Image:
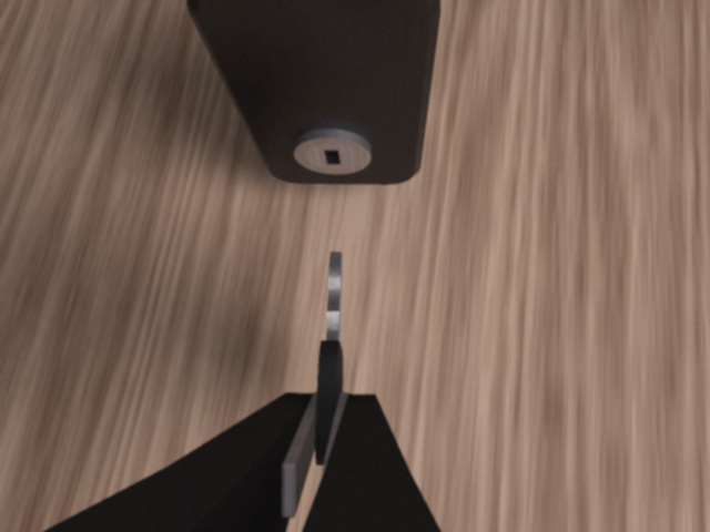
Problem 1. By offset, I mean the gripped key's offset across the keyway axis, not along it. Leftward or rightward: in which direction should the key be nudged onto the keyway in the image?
Leftward

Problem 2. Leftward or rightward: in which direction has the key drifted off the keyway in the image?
Rightward

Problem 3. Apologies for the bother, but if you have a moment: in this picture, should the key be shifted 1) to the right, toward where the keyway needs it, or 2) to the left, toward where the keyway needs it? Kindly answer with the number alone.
2

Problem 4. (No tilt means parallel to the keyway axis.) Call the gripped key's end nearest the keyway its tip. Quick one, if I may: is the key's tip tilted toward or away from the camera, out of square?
Away

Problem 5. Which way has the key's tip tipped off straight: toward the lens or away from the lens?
Away from the lens, by 3°.

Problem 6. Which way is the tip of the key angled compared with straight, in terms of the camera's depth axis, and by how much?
Away from the camera, 3°

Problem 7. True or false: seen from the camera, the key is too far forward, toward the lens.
False

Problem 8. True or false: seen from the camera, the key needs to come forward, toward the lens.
True
